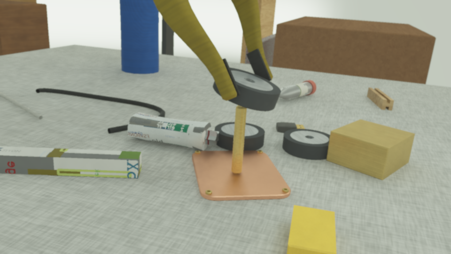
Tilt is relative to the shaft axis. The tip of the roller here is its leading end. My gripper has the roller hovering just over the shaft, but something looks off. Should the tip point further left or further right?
Further right.

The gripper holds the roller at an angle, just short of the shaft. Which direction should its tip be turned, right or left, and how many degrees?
Right, 15 degrees

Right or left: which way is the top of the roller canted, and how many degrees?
Right, 15 degrees

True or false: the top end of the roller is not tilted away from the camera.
True
